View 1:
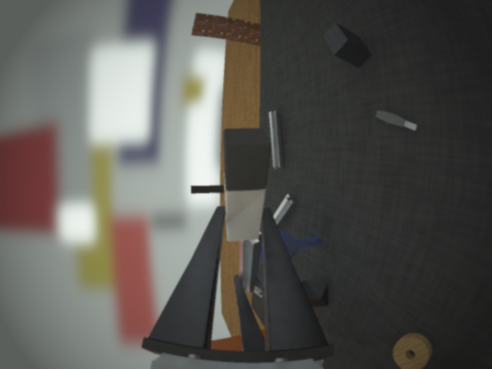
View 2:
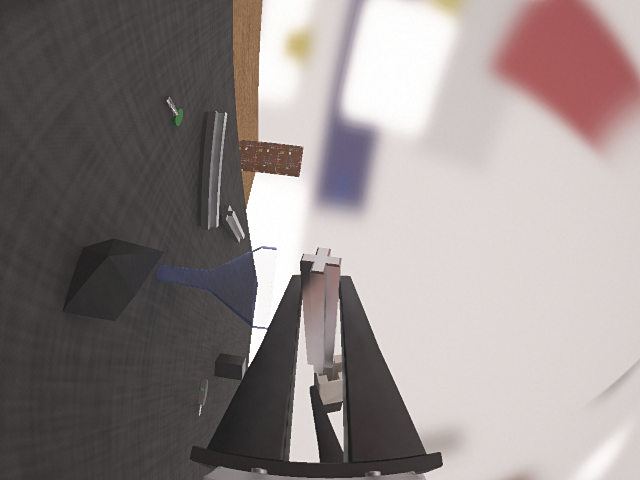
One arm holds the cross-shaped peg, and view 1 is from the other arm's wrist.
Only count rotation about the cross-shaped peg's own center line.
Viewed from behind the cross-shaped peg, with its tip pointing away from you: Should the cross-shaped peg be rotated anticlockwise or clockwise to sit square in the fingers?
anticlockwise

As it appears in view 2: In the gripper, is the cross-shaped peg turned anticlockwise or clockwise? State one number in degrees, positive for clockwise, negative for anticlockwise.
9

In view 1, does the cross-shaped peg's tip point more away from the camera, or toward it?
toward

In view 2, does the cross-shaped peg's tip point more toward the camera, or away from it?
away
